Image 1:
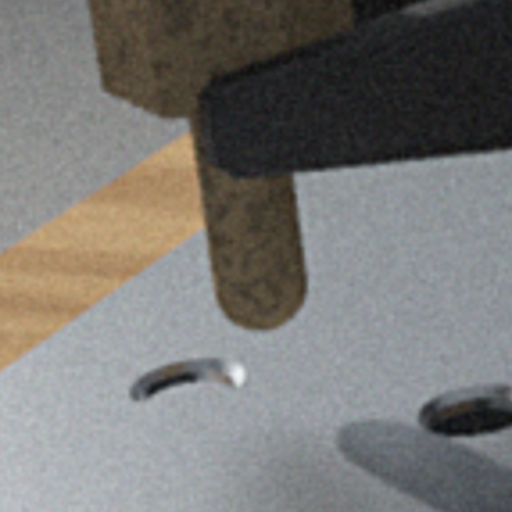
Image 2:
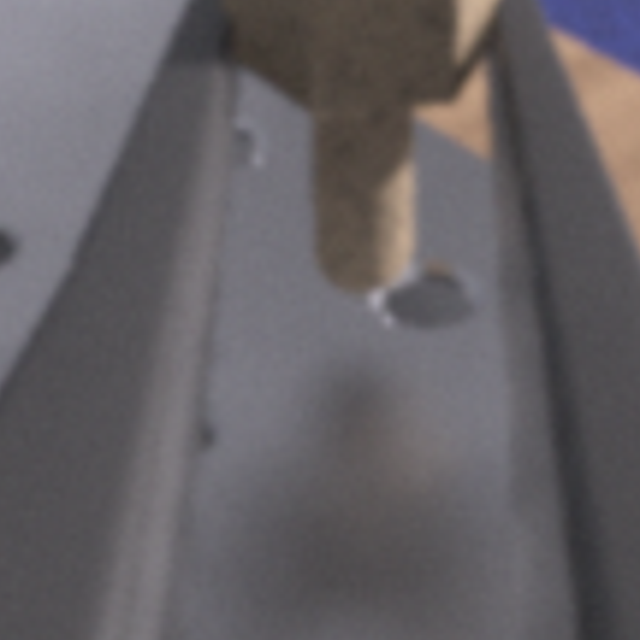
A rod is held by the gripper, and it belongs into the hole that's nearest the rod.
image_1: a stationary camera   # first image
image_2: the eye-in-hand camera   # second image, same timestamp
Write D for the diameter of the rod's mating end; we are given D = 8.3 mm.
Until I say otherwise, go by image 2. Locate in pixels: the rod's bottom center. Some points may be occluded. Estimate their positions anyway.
(361, 284)

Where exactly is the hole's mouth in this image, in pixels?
(426, 293)

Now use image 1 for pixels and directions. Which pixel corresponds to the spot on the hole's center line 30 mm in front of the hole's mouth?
(139, 69)

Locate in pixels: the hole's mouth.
(186, 382)

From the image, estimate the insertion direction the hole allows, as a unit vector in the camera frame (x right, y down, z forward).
[0.07, 0.96, 0.28]

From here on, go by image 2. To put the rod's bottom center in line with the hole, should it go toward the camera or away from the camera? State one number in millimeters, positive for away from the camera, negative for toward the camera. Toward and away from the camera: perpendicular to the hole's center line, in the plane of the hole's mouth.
6

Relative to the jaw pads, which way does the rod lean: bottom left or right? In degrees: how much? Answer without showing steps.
0°

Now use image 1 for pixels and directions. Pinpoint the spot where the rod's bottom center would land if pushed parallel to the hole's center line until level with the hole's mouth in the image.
(274, 385)

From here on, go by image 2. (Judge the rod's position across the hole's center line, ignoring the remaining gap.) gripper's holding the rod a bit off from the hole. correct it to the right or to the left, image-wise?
to the right

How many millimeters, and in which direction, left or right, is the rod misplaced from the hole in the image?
6 mm, left

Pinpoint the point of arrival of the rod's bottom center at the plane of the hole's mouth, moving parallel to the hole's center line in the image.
(360, 335)

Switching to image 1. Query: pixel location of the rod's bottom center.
(266, 326)

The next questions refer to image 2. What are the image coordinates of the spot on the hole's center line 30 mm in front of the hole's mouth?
(436, 6)
